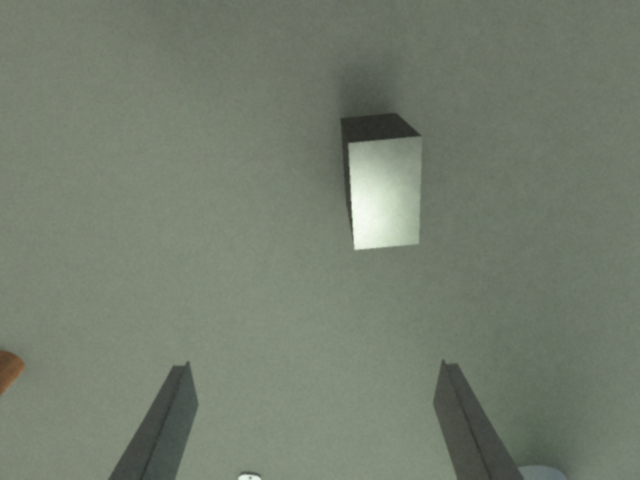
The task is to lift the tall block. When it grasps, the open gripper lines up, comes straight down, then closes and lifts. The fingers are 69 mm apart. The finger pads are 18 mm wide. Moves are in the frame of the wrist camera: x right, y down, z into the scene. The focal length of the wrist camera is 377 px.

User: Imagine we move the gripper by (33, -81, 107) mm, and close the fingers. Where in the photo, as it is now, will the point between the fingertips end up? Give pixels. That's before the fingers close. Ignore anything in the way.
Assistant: (375, 169)

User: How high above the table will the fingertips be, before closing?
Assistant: 26 mm

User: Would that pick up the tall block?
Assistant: Yes.

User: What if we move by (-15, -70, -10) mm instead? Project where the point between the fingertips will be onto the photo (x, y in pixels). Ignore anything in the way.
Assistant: (258, 125)
